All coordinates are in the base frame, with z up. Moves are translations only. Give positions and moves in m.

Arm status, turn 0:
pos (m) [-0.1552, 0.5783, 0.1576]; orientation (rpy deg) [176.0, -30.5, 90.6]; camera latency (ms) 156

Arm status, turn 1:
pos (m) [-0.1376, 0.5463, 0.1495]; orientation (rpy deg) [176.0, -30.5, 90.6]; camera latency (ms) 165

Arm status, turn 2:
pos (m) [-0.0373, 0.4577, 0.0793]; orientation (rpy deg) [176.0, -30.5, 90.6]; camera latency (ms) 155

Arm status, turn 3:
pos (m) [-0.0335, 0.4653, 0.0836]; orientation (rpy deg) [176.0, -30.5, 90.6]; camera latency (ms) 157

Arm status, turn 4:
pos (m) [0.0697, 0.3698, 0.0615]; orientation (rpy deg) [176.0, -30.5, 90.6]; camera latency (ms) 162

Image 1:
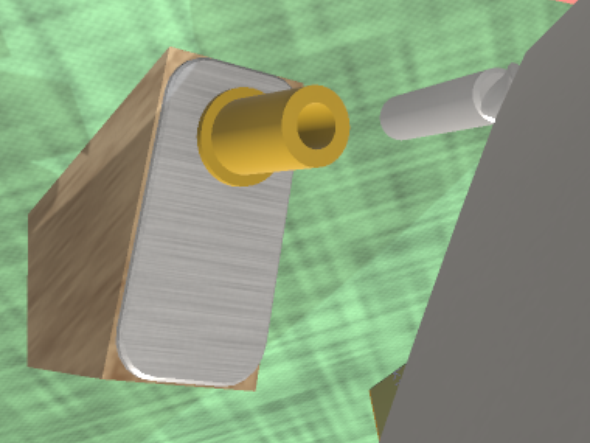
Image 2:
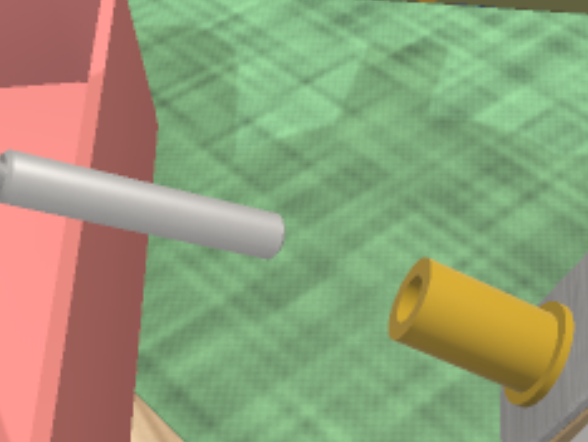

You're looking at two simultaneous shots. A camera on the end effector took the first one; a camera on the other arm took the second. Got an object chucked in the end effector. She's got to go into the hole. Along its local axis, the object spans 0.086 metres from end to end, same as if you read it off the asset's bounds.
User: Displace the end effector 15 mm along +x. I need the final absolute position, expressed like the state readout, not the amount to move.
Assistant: [0.0847, 0.3698, 0.0615]
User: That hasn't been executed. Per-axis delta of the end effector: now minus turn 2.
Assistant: [0.1070, -0.0879, -0.0178]
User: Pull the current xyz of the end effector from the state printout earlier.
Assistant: [0.0697, 0.3698, 0.0615]
